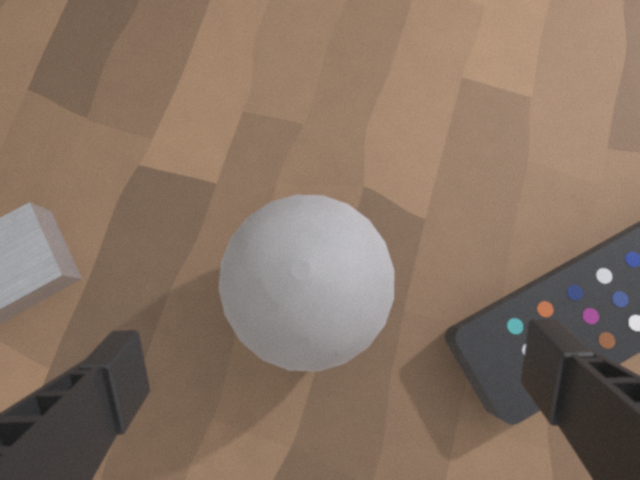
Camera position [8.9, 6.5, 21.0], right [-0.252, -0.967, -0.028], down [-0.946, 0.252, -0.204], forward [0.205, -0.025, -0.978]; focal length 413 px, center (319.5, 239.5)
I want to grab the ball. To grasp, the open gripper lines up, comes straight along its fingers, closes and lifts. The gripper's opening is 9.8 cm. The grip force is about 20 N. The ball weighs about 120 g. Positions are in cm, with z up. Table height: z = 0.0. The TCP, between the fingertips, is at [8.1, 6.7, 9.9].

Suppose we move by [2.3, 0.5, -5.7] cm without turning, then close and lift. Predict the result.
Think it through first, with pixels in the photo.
Open fingertips: [187, 295] and [427, 288]
Their height above the table: 4.2 cm
Way in: clear.
The fingers overlap it by 2.9 cm from their tips.
Width at the pads: 7.0 cm
Once gripped, the pads press on it about 15° from head-on.
Weight: about 120 g
Center of mass: [307, 281]
The pads can hold that.
Answer: It's held firmly, and lifts cleanly.
